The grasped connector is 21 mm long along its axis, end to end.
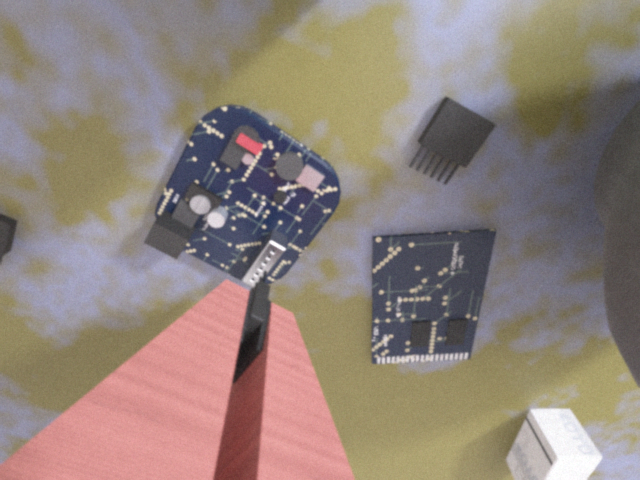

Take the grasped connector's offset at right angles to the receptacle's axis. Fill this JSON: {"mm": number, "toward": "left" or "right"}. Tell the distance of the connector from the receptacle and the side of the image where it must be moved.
{"mm": 0.9, "toward": "right"}
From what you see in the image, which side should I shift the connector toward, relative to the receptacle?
The right
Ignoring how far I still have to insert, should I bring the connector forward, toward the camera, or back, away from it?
I should bring it forward.
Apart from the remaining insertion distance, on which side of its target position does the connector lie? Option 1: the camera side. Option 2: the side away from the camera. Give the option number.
2
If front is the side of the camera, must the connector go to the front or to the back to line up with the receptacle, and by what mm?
To the front, 2.9 mm.
